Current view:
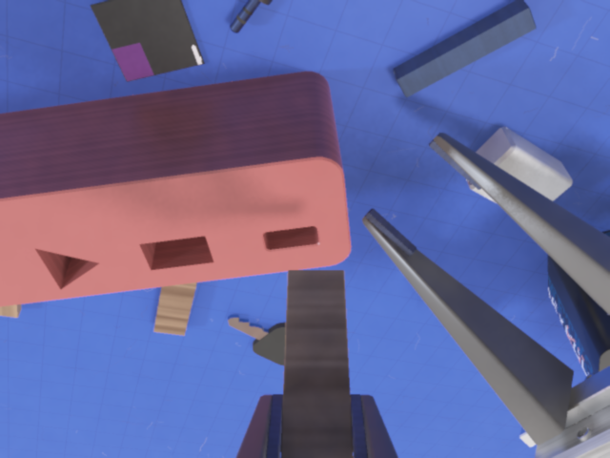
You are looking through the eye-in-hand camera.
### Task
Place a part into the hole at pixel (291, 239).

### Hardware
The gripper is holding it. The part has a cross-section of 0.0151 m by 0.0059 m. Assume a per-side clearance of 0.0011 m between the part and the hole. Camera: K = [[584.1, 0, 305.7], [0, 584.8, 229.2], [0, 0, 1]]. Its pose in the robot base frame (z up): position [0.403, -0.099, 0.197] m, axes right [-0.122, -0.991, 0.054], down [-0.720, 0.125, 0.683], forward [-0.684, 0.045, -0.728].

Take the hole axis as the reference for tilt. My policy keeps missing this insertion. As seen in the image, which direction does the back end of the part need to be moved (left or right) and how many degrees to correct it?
Right, 3.6 degrees

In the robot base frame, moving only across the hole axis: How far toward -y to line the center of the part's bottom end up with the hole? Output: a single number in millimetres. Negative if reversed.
-7

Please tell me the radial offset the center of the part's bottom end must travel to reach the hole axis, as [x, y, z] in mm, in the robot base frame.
[-10.9, 7.3, 0.0]

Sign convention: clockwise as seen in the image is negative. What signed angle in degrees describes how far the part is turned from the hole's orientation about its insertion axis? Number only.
-6.1

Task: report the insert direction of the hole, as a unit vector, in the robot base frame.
[0.00, 0.00, -1.00]

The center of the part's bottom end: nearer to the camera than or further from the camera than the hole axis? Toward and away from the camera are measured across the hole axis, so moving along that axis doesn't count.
Nearer

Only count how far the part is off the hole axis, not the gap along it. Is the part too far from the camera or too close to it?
Too close to the camera, by 11 mm.

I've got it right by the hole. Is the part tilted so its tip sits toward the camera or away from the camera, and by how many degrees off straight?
Tip toward the camera, 2.8°

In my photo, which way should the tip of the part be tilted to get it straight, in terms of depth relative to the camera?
Away from the camera
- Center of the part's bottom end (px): (316, 277)
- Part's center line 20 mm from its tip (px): (316, 340)
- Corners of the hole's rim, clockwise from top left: (262, 233), (316, 226), (319, 244), (266, 251)
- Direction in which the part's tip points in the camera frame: [0.01, -0.72, 0.69]
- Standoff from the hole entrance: 27 mm
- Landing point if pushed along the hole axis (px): (310, 210)
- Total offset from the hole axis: 13 mm
